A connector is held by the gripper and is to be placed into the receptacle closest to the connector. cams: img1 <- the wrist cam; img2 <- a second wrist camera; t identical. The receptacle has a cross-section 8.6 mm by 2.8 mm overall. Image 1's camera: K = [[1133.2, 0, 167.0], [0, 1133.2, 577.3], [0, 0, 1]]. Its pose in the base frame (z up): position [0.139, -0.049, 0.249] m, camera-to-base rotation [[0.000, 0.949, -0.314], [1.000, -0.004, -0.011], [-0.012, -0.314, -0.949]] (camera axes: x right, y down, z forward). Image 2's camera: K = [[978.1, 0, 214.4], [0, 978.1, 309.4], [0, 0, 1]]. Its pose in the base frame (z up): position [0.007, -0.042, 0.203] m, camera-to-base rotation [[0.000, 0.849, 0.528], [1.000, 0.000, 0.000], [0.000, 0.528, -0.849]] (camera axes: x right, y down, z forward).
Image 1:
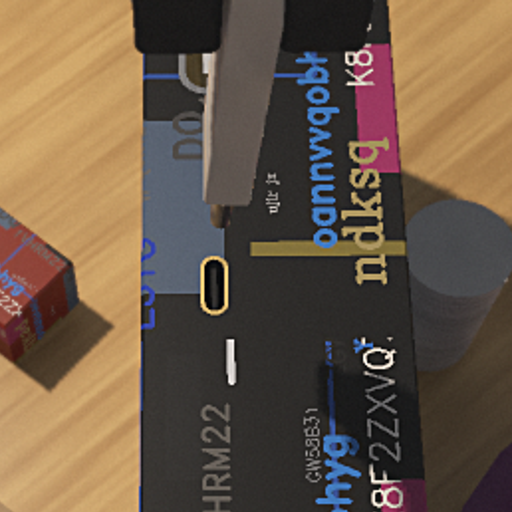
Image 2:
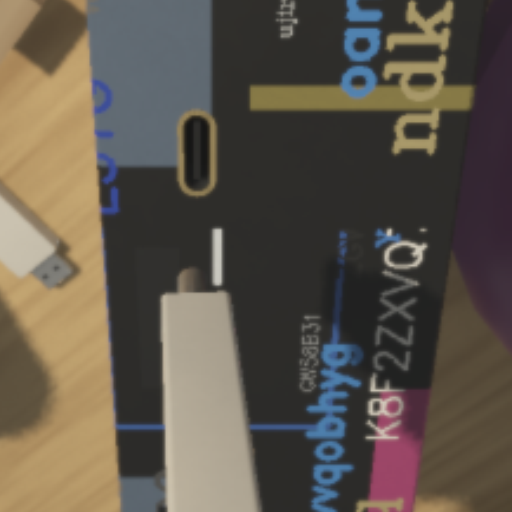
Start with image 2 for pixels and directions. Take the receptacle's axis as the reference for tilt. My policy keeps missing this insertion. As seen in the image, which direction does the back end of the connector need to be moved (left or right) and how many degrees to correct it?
Left, 4 degrees
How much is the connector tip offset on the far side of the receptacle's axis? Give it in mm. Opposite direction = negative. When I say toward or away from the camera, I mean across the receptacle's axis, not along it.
+3.9
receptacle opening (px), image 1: (214, 285)
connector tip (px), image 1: (220, 201)
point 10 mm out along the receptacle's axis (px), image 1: (216, 244)
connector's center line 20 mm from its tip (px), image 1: (237, 84)
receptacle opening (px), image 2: (196, 153)
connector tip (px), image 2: (192, 308)
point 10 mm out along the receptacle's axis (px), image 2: (195, 194)
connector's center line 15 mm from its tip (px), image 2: (201, 416)
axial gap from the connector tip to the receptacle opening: 24.6 mm
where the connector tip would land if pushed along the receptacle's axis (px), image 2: (197, 187)
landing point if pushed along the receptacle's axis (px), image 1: (214, 308)
